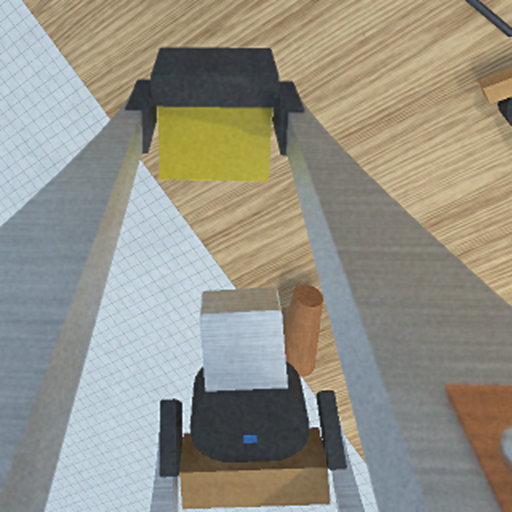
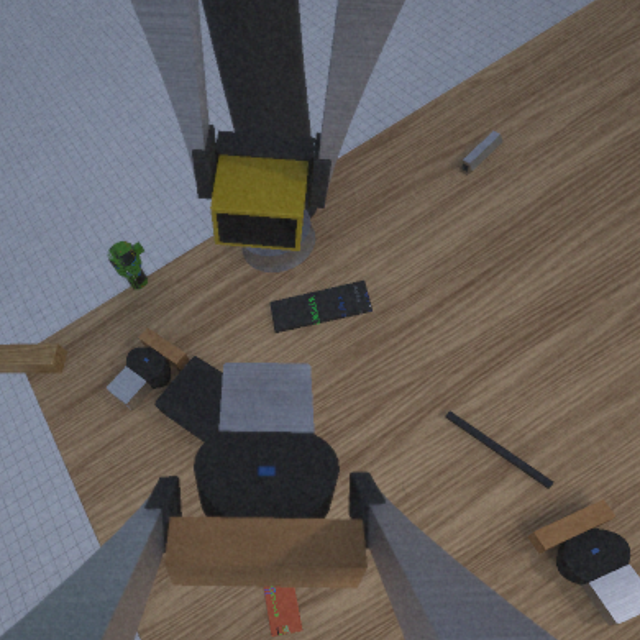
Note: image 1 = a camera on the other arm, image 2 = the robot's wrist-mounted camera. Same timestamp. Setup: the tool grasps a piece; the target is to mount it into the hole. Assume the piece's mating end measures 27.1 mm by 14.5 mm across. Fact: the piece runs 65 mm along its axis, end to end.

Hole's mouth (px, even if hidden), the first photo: [214, 163]
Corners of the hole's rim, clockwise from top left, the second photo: [216, 212], [297, 219], [294, 248], [219, 242]
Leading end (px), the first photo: [239, 300]
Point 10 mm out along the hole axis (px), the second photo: [253, 254]
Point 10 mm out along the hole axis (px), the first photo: [214, 192]
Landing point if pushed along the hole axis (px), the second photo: [281, 239]
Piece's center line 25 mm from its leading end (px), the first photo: [245, 371]
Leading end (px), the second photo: [266, 376]
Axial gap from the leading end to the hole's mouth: 54.6 mm
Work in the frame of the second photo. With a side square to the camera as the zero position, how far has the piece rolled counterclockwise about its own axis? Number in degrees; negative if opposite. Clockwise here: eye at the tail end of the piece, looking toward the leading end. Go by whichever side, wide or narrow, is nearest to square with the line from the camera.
-1
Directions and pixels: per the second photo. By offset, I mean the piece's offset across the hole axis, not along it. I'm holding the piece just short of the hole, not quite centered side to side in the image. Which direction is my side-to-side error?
Rightward.
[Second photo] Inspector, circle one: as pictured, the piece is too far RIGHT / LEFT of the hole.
Right
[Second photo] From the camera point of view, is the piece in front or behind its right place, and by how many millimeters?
Behind, 2.6 mm
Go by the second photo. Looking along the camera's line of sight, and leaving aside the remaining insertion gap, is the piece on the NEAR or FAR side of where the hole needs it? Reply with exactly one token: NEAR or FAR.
FAR
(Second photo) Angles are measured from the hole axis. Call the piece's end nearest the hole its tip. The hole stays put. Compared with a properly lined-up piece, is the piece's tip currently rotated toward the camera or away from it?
The tip is rotated 15° away from the camera.
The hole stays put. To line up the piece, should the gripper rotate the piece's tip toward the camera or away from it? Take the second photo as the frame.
Rotate the tip 15° toward the camera.
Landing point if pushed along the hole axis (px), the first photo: [243, 158]
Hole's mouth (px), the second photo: [256, 231]
